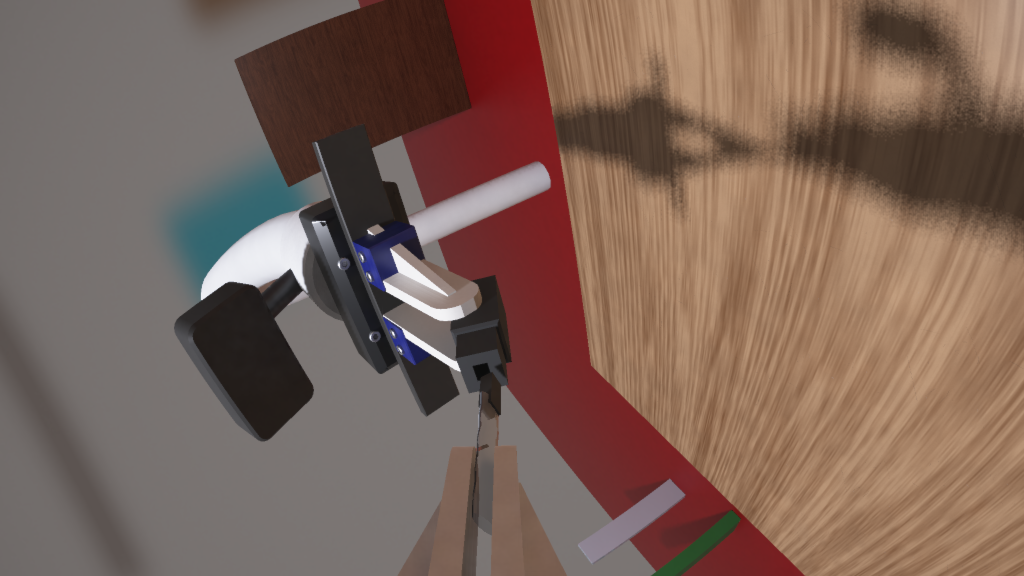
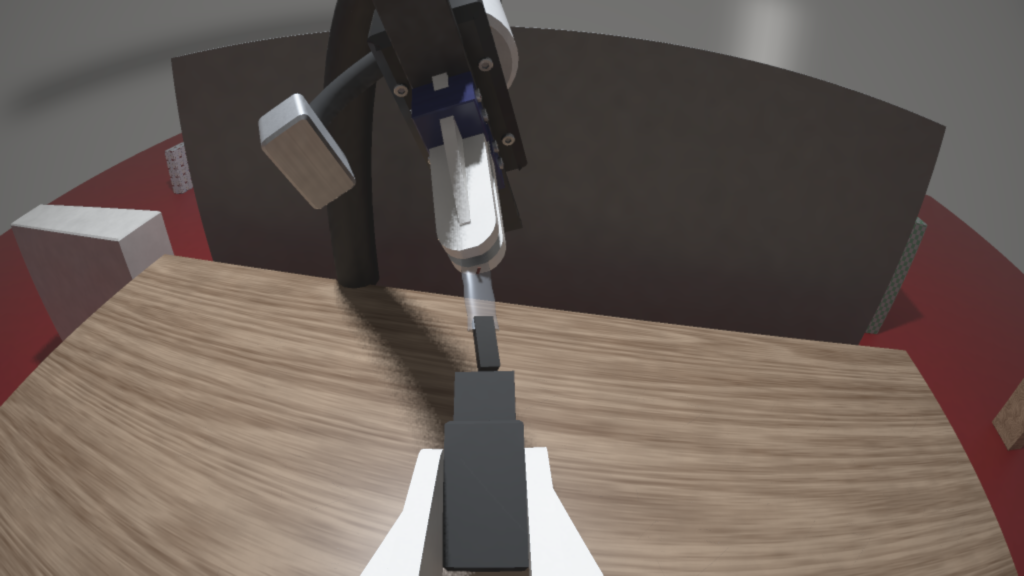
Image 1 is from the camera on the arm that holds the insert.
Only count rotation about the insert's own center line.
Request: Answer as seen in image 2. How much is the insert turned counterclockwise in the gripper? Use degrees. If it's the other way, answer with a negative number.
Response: -27
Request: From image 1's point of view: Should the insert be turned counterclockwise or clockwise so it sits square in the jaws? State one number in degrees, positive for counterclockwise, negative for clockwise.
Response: -27
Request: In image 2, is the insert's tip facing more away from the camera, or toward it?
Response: toward
